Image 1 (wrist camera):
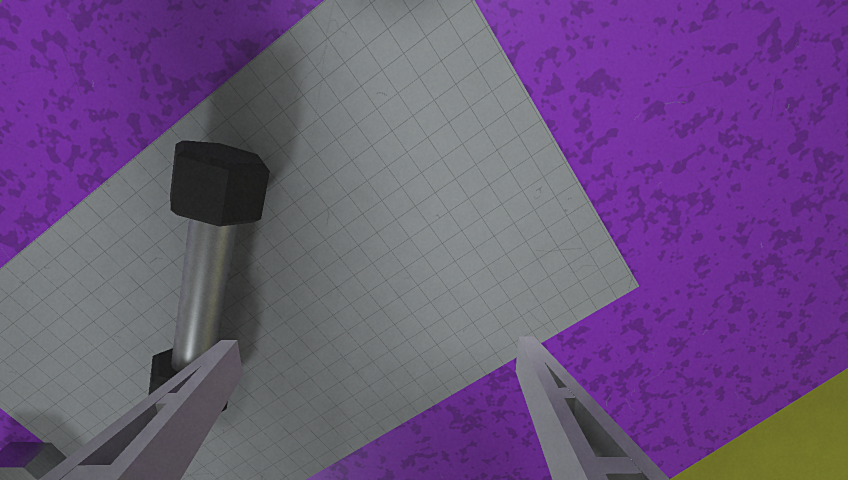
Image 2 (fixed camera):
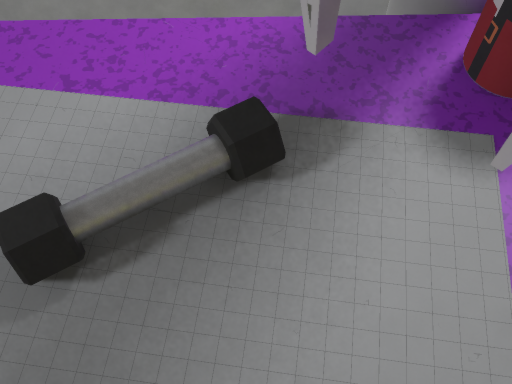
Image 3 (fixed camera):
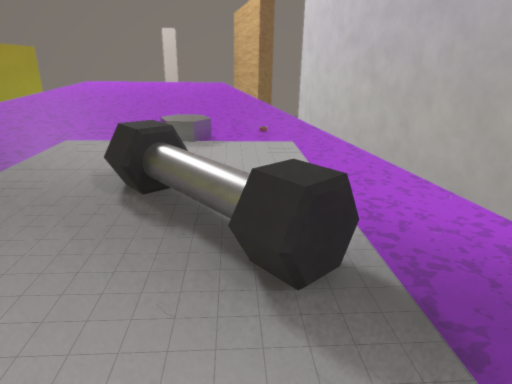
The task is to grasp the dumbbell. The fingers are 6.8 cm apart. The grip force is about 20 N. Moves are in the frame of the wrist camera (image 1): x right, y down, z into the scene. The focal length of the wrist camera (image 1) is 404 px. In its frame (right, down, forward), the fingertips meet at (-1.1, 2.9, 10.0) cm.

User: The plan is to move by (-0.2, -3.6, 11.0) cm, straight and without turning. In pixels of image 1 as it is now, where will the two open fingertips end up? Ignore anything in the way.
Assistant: (333, 225) and (465, 224)

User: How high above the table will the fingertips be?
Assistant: 3.8 cm

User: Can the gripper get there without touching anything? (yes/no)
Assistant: yes

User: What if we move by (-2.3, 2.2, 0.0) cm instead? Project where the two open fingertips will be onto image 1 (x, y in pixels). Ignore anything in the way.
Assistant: (146, 447) and (424, 442)

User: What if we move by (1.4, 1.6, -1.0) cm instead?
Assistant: (282, 443) and (587, 439)

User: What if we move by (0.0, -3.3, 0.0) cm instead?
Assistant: (240, 224) and (517, 222)

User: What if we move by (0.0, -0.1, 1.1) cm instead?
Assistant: (258, 340) and (507, 337)
